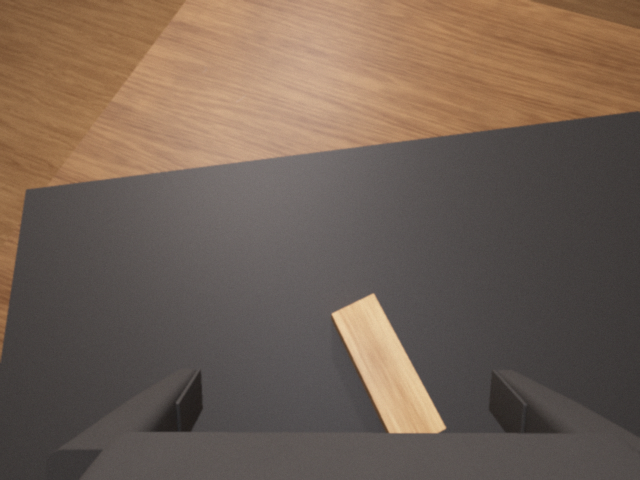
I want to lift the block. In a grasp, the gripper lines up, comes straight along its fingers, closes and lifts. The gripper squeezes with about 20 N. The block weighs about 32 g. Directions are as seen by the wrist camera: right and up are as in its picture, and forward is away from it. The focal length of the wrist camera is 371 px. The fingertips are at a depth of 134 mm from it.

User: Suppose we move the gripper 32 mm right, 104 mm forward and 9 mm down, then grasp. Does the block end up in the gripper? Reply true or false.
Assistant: false
